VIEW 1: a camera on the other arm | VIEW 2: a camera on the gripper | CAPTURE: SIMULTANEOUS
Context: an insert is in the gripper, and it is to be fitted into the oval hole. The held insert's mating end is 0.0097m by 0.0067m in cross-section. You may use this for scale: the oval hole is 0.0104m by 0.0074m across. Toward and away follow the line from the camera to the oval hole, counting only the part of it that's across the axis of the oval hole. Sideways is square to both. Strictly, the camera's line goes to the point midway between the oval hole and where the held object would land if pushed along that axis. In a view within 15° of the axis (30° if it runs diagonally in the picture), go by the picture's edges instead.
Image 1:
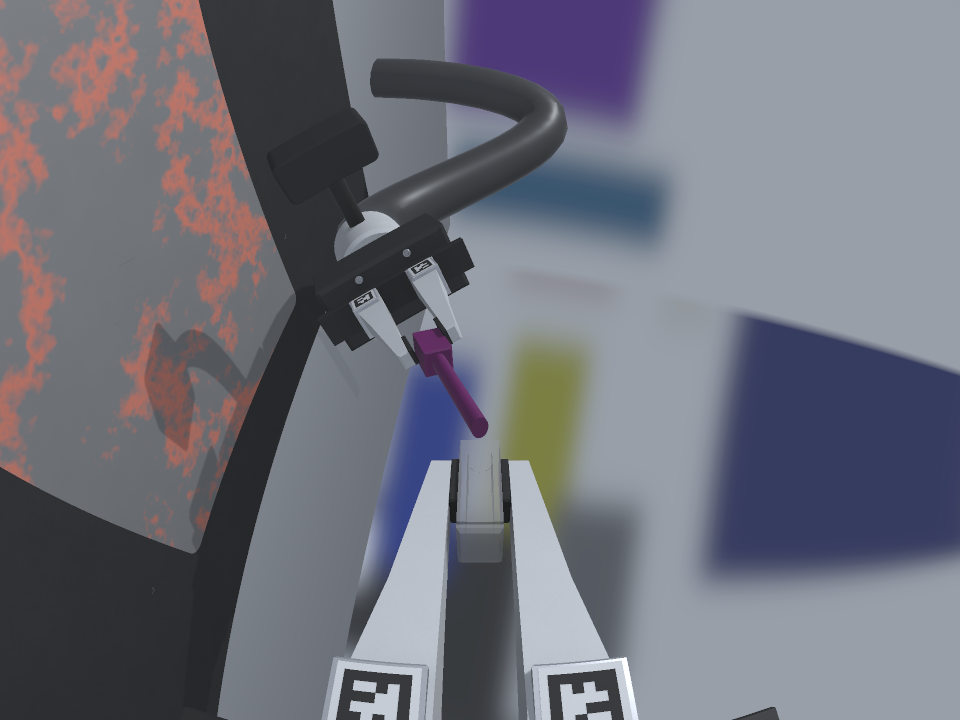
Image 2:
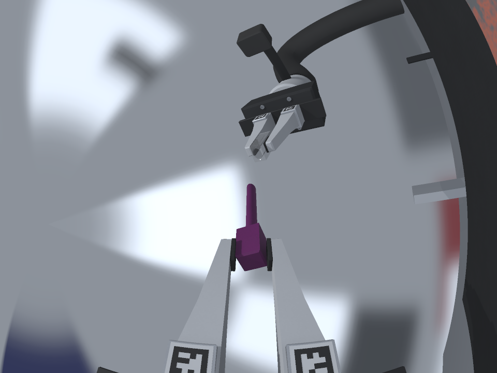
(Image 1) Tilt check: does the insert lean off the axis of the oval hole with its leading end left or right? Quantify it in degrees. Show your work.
Leading end at (480, 428)
50 mm back along its center line: (440, 363)
If it were straight, that would be at (480, 359)
The difference has a component of 39.7 px left
At about 2.18 px/mm, that's 39.7 / 2.18 = 18.2 mm
Its back end leans asin(18.2 / 50) = 21° that way, so its leading end points right
Final answer: Right, 21°

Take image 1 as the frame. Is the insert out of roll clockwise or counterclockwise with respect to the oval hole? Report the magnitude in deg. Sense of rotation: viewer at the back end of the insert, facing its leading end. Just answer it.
Clockwise, 2°

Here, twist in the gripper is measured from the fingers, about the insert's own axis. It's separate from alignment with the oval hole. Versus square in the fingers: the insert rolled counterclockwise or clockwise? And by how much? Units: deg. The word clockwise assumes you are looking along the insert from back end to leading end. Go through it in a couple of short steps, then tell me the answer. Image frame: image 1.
Across its leading end, its midline runs from (471, 430) to (488, 425)
Square in the fingers, that would run from (472, 432) to (487, 423)
So it's rolled about 20° counterclockwise
Final answer: Counterclockwise, 20°

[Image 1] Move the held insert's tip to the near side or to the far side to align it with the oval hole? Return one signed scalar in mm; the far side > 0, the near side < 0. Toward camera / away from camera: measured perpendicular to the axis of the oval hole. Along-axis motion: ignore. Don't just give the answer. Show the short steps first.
Image 1: leading end at (480, 428), oval hole at (479, 458)
Image 2: leading end at (251, 188), oval hole at (257, 154)
Let g be the gap along the axis, d the offset away from image 1's camera, and s the offset to the right in image 1
s ≈ 0.0 mm
In image 1 it looks 11.2 mm out along the axis: 0.68 g - 0.73 d = 11.2
In image 2 it looks 24.7 mm out along the axis: 0.57 g + 0.51 d + 0.64 s = 24.7
Solving: g = 31.1 mm, d = 13.6 mm
Final answer: -13.6

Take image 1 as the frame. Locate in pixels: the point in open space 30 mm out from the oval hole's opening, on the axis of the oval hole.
(479, 399)

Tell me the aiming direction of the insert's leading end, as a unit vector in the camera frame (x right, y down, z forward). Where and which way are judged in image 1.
[0.36, 0.46, -0.81]

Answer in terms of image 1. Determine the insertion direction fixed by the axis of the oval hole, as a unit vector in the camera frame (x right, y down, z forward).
[0.00, 0.50, -0.86]

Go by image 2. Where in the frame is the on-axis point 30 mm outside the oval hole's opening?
(244, 173)

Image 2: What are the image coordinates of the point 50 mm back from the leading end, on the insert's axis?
(251, 232)

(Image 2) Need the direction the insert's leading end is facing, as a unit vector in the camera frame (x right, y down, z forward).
[0.01, -0.50, 0.87]

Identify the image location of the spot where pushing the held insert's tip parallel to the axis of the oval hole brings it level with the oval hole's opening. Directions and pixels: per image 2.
(263, 167)

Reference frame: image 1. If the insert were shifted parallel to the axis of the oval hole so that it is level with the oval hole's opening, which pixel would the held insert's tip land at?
(480, 489)
